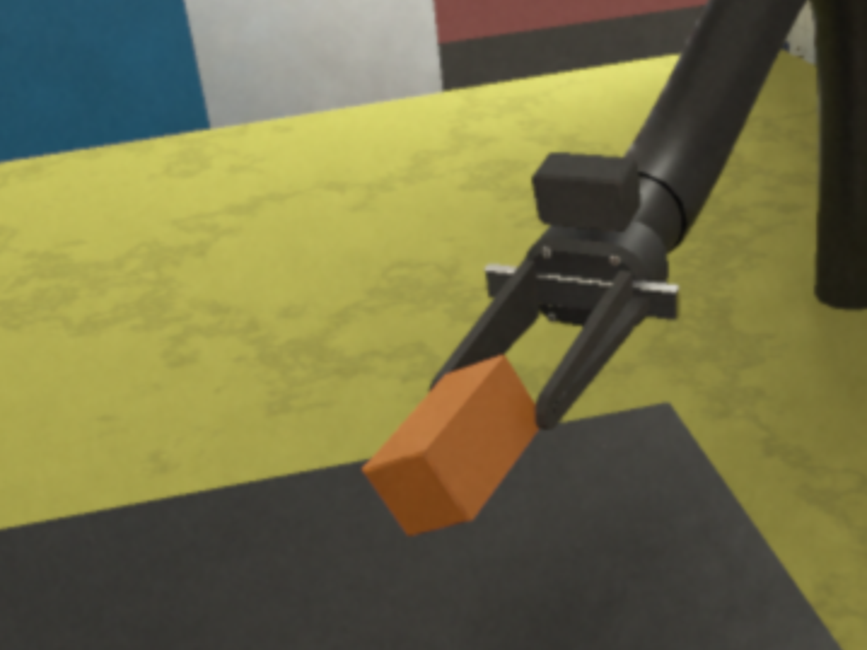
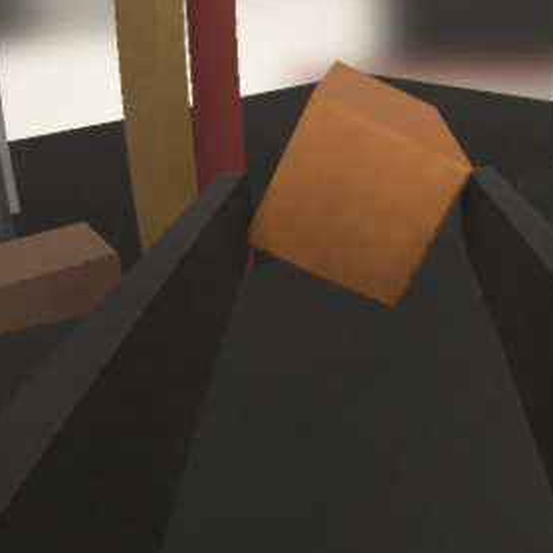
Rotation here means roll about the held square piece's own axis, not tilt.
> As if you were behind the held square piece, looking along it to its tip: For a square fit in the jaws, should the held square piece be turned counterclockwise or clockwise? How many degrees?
Counterclockwise, 27.1°
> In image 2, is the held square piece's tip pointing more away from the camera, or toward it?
Away
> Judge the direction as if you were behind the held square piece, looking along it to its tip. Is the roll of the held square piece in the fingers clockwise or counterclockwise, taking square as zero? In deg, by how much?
Clockwise, 27.1°
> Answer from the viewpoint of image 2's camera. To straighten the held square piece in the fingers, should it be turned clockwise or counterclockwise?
Counterclockwise
